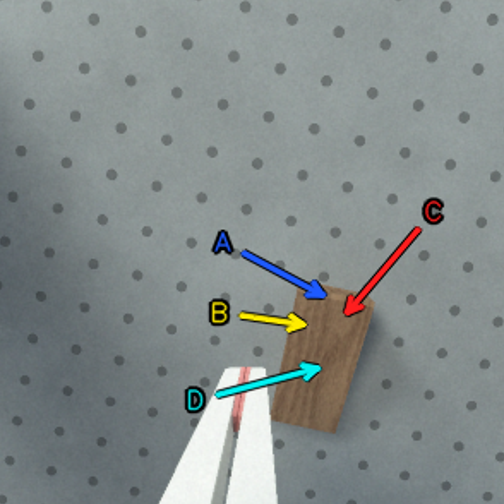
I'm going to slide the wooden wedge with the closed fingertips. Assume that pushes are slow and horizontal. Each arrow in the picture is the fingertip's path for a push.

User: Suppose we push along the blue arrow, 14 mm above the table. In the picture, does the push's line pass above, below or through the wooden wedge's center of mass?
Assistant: Above it

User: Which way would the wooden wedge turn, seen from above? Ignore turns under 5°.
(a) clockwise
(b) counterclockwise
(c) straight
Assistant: a
